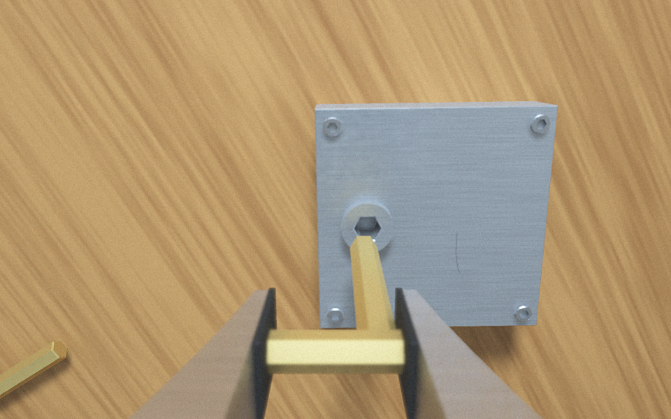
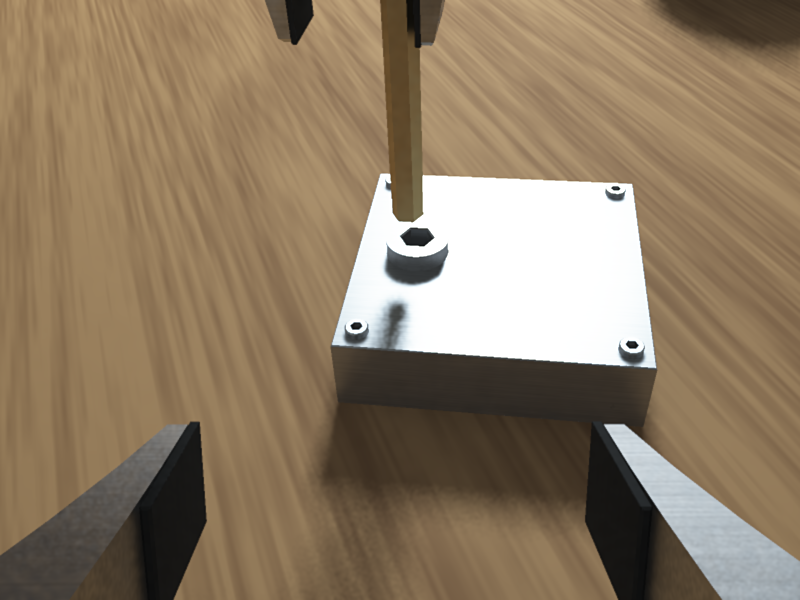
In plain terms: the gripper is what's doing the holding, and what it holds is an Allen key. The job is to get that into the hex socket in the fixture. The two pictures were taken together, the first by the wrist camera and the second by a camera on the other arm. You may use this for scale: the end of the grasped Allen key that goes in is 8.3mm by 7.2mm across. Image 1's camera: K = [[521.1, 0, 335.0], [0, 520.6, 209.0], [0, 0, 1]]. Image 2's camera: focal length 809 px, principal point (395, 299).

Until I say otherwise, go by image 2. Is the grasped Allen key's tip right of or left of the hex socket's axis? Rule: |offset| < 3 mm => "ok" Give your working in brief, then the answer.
Leading end at (407, 215), hex socket at (417, 236)
Gap along the axis ≈ 8.9 mm
Pushed straight in, it lands at (409, 242)
Its miss has a component of 8.4 px left
Scale that way ≈ 3.76 px/mm
Offset = 8.4 / 3.76 = 2.2 mm
Answer: ok
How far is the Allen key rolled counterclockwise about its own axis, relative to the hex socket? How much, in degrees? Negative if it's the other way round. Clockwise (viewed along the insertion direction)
-1
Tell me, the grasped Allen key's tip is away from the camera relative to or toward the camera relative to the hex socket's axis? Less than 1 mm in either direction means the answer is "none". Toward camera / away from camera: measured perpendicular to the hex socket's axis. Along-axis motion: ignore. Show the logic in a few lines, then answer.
Image 2: leading end at (407, 215), hex socket at (417, 236)
Image 1: leading end at (363, 246), hex socket at (367, 228)
Let g be the gap along the axis, d the offset away from image 2's camera, and s the offset to the right in image 2
s ≈ -2.2 mm
In image 2 it looks 5.6 mm out along the axis: 0.8 g + 0.6 d = 5.6
In image 1 it looks 5.1 mm out along the axis: 0.31 g - 0.95 d + 0.04 s = 5.1
Solving: g = 8.9 mm, d = -2.6 mm
Answer: Toward
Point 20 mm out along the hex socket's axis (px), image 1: (371, 250)
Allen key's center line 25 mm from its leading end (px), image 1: (368, 278)
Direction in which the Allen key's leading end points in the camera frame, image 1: [0.00, -0.27, 0.96]
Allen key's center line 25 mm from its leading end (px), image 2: (404, 129)
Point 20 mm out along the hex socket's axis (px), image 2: (415, 172)
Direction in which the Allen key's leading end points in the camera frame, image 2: [0.04, 0.75, 0.66]
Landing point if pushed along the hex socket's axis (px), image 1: (362, 237)
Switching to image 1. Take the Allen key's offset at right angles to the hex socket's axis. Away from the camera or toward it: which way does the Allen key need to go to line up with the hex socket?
toward
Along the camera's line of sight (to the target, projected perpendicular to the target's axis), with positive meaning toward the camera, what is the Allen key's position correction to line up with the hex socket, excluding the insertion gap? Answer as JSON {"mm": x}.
{"mm": 2.5}
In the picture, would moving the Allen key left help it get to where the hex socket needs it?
No
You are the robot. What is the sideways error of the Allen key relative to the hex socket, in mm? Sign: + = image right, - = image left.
-2.3 mm
